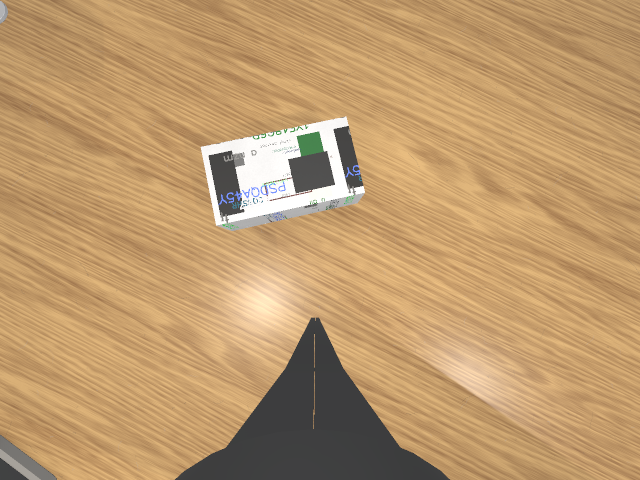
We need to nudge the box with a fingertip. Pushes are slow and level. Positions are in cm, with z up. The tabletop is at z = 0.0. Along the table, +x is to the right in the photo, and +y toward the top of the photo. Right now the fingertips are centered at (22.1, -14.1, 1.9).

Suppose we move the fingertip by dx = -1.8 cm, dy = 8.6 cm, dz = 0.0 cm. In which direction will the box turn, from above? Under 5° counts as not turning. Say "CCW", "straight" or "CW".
straight

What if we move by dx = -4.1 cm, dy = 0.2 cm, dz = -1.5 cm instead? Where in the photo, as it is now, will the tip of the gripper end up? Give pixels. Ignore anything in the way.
(250, 314)

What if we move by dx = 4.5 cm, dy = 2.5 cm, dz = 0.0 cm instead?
(390, 279)

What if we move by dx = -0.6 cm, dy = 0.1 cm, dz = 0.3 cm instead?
(304, 323)

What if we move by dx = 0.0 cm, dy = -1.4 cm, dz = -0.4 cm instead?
(315, 344)

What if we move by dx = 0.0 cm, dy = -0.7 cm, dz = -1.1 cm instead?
(315, 330)
